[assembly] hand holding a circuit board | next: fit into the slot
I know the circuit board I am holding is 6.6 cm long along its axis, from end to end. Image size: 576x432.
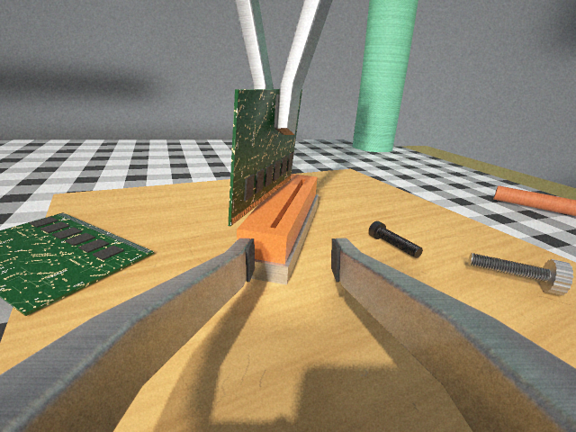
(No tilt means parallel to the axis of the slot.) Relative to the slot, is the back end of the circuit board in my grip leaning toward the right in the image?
Yes
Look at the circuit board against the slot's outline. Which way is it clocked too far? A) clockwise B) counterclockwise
A
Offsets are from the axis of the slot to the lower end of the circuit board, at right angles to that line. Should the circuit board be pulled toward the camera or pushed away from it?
pushed
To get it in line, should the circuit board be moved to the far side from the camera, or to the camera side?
To the far side from the camera, 8.6 mm.
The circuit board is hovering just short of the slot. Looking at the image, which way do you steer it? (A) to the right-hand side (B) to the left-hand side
A
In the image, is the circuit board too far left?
Yes
